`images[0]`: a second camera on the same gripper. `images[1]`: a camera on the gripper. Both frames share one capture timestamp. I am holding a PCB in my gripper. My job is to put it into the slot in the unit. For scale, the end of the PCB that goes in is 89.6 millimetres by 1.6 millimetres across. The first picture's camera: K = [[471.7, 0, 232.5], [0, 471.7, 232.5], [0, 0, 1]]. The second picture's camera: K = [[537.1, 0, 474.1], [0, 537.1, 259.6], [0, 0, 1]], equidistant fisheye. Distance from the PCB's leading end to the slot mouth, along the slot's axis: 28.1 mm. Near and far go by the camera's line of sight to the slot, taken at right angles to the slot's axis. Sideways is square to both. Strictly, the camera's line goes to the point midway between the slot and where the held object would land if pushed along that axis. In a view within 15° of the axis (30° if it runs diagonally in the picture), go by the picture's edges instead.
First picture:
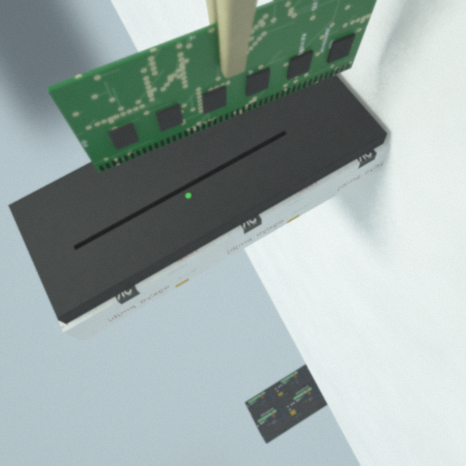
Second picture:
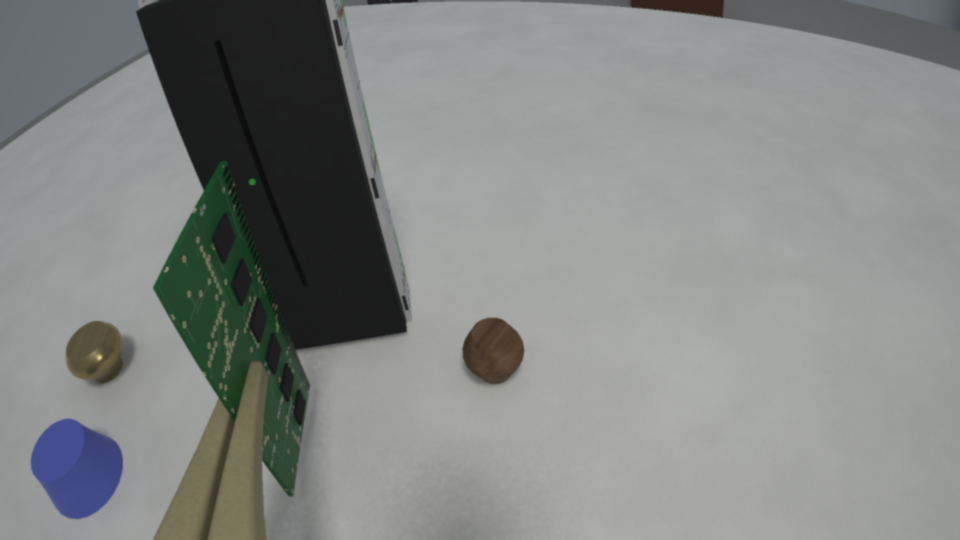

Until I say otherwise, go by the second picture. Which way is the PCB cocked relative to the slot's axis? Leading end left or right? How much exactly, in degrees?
right, 3.8°
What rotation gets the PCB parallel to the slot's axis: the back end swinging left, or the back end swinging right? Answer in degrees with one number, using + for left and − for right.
-3.8
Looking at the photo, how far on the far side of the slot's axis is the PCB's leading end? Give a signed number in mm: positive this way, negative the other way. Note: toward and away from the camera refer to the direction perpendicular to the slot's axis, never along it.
19
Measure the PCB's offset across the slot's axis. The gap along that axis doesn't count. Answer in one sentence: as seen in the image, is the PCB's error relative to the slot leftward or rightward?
Its error is rightward.
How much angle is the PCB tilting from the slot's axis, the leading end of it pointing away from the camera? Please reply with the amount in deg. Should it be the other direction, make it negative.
-4.6
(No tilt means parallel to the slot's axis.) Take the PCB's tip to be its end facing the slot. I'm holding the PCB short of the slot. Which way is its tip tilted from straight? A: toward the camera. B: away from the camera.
A
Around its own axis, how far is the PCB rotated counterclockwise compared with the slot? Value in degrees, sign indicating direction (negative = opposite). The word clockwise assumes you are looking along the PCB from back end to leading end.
-4.9
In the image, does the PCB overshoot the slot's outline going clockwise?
Yes.
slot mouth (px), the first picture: [183, 188]
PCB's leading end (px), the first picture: [228, 116]
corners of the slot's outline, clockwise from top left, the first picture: [77, 243], [280, 132], [283, 135], [79, 247]
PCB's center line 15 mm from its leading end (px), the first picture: [228, 89]
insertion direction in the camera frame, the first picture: [0.07, 0.37, 0.93]
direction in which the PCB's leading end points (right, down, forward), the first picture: [0.00, 0.31, 0.95]
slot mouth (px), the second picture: [263, 179]
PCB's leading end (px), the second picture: [270, 294]
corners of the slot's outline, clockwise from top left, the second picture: [215, 47], [222, 45], [307, 282], [302, 283]
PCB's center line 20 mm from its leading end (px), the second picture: [255, 349]
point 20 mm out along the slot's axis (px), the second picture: [251, 216]
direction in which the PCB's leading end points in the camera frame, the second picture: [-0.05, -0.67, 0.74]
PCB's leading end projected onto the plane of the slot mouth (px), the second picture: [283, 235]
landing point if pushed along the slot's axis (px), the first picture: [235, 161]
